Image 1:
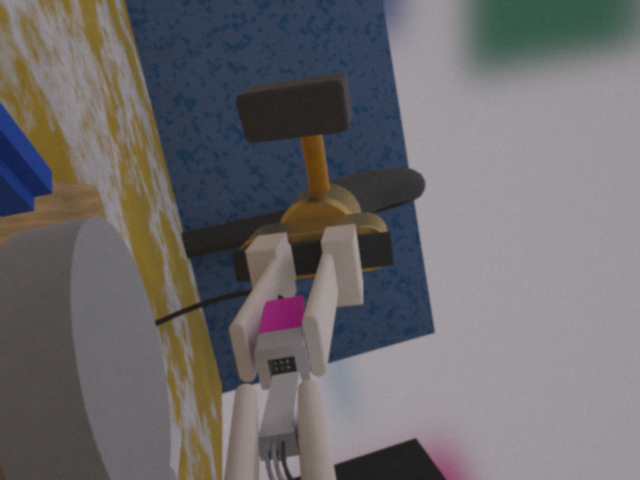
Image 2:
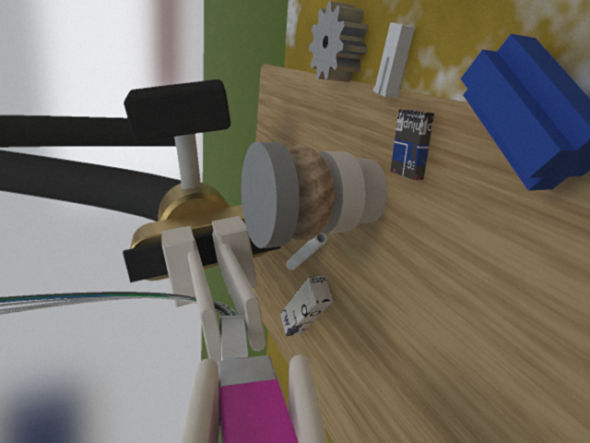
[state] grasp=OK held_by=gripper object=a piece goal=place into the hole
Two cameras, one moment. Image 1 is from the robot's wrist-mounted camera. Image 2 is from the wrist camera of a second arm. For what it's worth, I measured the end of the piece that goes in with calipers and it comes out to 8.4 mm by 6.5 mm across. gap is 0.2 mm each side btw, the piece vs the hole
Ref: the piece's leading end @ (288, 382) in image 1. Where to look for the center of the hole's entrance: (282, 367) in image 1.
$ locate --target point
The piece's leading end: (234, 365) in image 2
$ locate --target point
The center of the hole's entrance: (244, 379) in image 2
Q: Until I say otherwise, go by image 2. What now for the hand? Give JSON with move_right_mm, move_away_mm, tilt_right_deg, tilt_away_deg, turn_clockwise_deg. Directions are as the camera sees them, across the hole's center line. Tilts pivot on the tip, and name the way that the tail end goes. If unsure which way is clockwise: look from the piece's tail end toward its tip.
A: {"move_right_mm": 2.1, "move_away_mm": -0.1, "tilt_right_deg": -4, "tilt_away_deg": 0, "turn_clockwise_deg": 3}

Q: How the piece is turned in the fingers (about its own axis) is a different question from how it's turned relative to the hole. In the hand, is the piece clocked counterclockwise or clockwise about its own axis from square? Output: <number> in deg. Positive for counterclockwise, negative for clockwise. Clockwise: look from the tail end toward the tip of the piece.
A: +11.8
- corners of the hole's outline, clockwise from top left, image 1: (267, 360), (294, 355), (297, 374), (271, 378)
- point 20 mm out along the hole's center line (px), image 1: (279, 404)
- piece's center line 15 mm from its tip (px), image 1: (283, 412)
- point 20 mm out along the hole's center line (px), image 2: (237, 345)
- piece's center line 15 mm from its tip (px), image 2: (233, 341)
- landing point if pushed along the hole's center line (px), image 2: (237, 381)
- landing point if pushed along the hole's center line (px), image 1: (289, 367)

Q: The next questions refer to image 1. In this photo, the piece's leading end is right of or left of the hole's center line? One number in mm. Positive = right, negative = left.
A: +2.1

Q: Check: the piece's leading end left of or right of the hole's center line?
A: right

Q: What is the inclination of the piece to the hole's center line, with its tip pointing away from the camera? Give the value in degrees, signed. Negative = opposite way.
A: -0.7
